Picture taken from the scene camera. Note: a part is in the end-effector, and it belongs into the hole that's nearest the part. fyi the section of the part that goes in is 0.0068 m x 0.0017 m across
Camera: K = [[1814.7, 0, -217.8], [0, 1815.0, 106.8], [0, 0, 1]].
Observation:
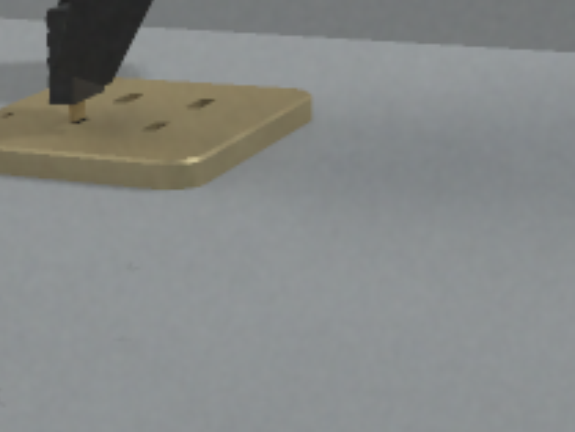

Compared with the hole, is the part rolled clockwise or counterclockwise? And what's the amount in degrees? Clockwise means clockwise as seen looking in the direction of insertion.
Unclear from this view: probably between 16.0 degrees clockwise and 31.0 degrees counterclockwise. I'd look again from closer, or from another side.

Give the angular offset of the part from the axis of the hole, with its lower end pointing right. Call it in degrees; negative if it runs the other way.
0.3

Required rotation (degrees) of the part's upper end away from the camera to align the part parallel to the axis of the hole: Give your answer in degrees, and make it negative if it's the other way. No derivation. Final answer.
0.0

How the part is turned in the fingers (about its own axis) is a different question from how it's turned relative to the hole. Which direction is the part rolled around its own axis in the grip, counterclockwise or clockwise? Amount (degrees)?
Unclear from this view: probably between 67.0 degrees clockwise and 20.0 degrees clockwise. A closer look or another angle would help.

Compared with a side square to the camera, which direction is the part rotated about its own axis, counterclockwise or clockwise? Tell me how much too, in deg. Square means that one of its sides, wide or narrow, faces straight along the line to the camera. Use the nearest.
Can't tell exactly from this view: somewhere between 64.0 degrees clockwise and 17.0 degrees clockwise. A closer look or another angle would help.

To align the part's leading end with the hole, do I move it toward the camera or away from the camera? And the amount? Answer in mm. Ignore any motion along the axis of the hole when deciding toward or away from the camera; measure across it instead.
Hard to tell from this view: probably between 11 mm toward and 3 mm away. A closer look or another angle would help.

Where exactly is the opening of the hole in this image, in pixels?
(79, 120)

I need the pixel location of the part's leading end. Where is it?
(77, 119)

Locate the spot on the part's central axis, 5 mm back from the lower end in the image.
(77, 99)

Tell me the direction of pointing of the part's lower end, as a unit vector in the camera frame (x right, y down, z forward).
[0.06, 0.98, 0.20]

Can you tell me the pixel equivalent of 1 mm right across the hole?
4.0

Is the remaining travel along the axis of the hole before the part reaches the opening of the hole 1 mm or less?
Yes

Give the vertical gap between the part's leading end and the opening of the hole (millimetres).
0 mm

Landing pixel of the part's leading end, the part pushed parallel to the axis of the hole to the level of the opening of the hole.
(77, 120)
